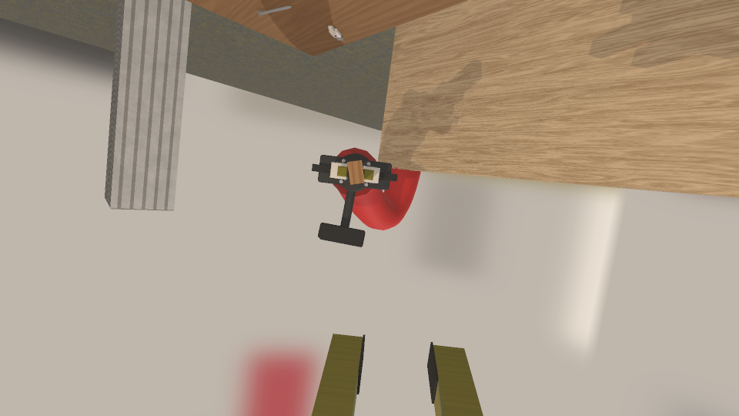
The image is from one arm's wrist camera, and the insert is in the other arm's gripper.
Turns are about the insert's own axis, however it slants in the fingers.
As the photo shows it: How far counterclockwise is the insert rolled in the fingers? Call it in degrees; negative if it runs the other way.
14.5

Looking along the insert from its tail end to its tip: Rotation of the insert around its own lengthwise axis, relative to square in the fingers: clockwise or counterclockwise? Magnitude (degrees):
14.5 degrees clockwise

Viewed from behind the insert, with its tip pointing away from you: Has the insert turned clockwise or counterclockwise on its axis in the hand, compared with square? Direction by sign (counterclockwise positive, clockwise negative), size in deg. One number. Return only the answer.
-14.5

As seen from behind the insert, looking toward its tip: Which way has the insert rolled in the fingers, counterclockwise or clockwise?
clockwise
